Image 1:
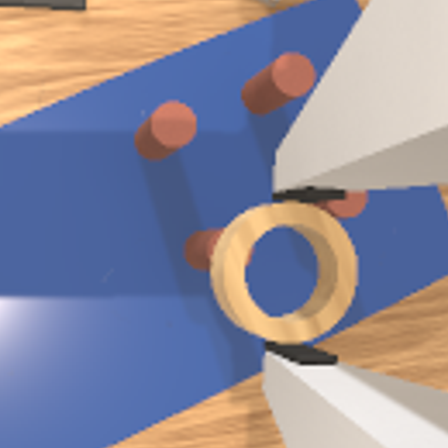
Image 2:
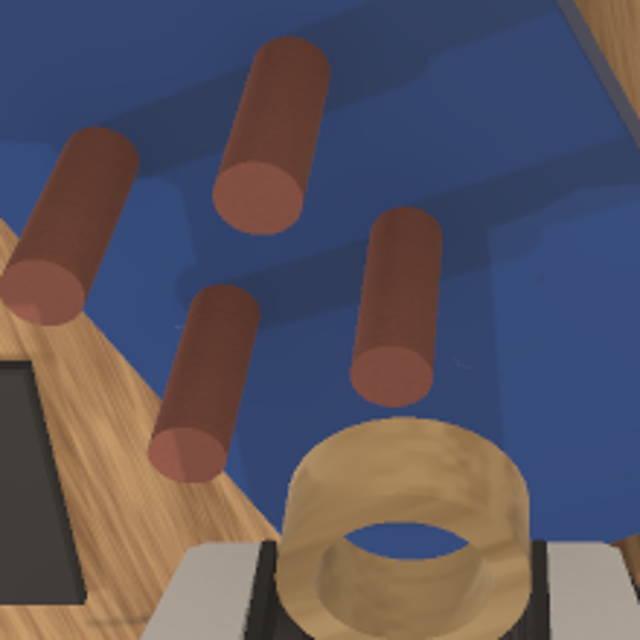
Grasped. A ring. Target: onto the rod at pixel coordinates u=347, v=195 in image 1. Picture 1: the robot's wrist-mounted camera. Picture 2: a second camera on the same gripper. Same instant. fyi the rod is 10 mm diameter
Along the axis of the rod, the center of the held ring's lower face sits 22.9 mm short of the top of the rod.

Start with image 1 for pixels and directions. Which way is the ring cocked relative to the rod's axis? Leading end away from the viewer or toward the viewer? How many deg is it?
0°
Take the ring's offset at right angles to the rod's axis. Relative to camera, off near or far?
Near
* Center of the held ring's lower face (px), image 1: (275, 270)
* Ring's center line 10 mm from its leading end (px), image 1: (291, 272)
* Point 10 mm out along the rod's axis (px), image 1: (364, 193)
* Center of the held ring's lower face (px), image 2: (409, 503)
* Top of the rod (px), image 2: (257, 199)
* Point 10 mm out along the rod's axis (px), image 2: (243, 255)
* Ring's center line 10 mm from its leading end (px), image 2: (403, 580)
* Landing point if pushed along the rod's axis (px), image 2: (421, 355)
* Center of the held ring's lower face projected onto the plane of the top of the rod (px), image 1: (244, 268)
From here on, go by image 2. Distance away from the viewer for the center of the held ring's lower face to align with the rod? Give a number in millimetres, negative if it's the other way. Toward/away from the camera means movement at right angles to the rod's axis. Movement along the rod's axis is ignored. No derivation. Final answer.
-19.4
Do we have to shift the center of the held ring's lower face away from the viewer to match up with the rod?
No
